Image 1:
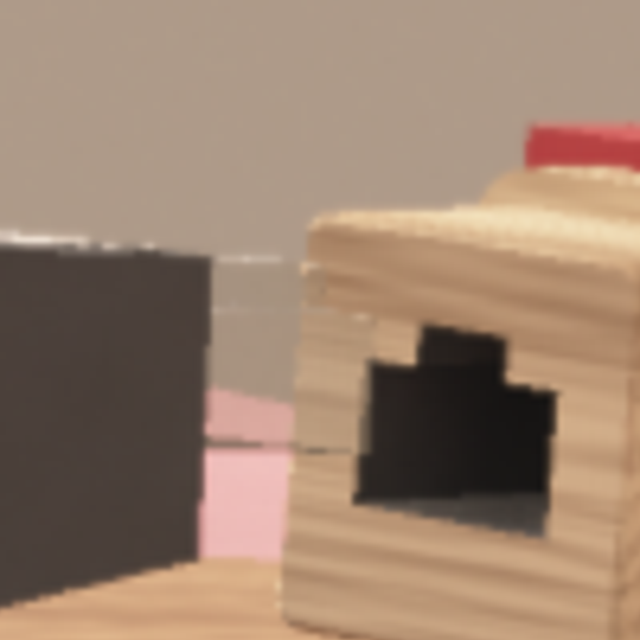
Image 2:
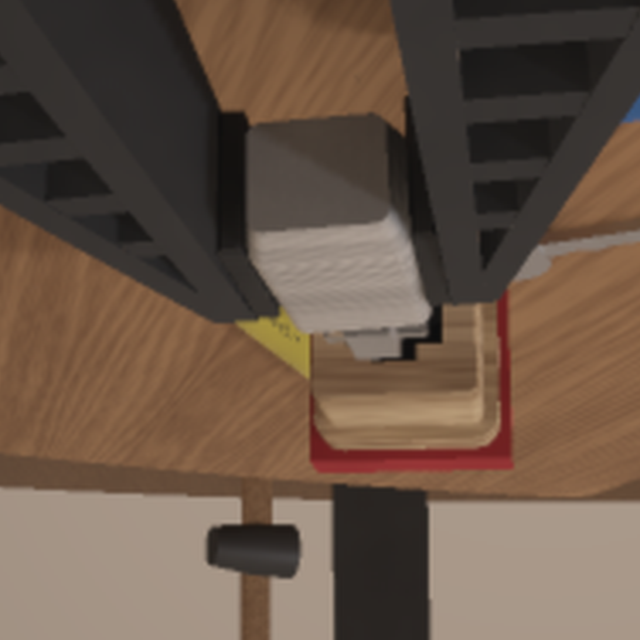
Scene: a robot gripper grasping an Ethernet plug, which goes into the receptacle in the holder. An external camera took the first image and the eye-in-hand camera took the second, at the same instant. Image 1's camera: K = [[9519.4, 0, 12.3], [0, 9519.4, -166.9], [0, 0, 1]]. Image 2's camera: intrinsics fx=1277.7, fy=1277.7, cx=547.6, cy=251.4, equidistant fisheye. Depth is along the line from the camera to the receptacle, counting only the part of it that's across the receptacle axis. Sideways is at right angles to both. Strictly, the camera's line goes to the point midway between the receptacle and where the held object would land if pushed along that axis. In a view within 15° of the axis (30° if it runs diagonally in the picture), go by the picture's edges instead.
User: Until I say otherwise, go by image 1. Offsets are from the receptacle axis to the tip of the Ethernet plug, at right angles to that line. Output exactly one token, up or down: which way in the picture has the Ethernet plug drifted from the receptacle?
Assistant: up
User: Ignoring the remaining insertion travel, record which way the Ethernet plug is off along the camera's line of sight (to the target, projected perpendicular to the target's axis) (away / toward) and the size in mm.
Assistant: Toward, 1 mm
